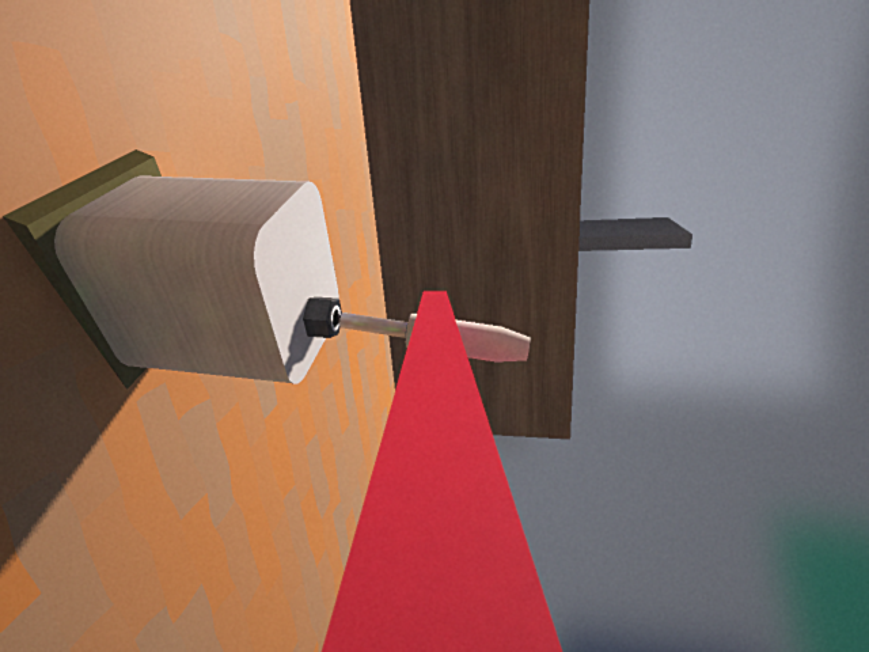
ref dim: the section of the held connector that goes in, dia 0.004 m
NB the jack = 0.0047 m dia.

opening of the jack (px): [335, 318]
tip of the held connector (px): [340, 319]
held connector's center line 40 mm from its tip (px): [498, 344]
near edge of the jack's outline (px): [332, 317]
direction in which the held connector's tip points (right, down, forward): [-0.98, -0.15, 0.12]
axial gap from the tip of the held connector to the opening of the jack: 1.2 mm
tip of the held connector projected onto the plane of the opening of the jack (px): [335, 319]

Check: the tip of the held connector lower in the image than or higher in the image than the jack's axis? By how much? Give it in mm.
lower, 0.3 mm

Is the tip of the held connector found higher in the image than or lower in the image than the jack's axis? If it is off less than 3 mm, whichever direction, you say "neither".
neither

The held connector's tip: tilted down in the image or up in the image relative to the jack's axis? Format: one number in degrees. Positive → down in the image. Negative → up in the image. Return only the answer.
-4
